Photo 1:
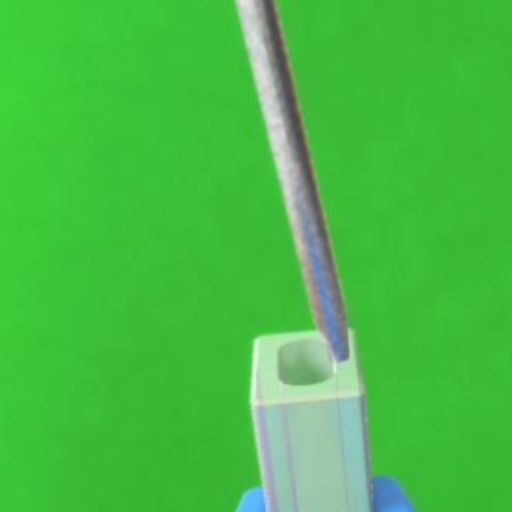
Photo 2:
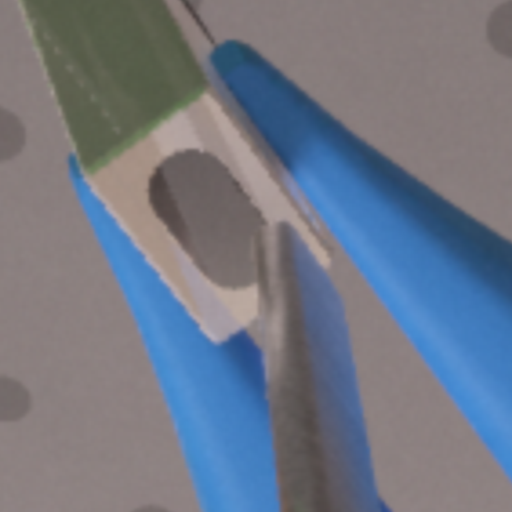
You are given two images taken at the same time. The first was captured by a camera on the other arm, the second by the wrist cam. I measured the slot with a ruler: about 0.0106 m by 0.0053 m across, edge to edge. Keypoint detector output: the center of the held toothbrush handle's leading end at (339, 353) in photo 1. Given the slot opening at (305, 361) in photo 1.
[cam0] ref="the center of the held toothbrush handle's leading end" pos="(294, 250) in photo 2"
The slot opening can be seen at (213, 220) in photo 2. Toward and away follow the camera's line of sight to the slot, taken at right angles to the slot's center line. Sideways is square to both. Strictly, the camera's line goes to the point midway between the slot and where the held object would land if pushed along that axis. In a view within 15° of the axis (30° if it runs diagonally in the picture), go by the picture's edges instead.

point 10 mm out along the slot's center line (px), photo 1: (294, 256)
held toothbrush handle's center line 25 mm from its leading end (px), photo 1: (269, 54)
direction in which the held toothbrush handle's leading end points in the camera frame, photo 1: [0.21, 0.89, 0.41]
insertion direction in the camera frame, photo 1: [0.07, 0.87, 0.48]
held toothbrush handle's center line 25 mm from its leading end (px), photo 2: (321, 439)
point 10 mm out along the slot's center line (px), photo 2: (245, 286)
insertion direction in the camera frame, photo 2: [-0.25, -0.53, 0.81]
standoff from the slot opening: 2.1 mm
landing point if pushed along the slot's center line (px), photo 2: (287, 236)
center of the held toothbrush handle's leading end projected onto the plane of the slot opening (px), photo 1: (341, 375)
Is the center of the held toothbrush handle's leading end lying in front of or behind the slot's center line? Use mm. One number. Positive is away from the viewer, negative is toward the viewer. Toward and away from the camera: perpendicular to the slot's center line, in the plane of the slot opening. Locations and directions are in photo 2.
3.3
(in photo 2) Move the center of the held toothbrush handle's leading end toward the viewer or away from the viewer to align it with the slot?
toward
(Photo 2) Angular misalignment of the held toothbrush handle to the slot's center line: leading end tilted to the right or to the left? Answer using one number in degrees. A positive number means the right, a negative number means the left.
8
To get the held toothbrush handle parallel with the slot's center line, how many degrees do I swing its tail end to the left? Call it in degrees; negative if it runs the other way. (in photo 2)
-8
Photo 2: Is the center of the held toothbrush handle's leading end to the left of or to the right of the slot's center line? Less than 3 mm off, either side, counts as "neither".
right
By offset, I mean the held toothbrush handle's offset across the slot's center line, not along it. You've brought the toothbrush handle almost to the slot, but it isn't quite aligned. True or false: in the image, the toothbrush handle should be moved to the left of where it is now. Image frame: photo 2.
True
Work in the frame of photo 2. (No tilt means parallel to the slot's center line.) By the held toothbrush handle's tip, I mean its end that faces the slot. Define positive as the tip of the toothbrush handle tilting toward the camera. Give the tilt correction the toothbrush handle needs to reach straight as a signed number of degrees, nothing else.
4
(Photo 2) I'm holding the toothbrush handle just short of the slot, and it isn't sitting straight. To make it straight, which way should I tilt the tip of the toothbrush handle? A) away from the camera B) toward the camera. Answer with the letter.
B
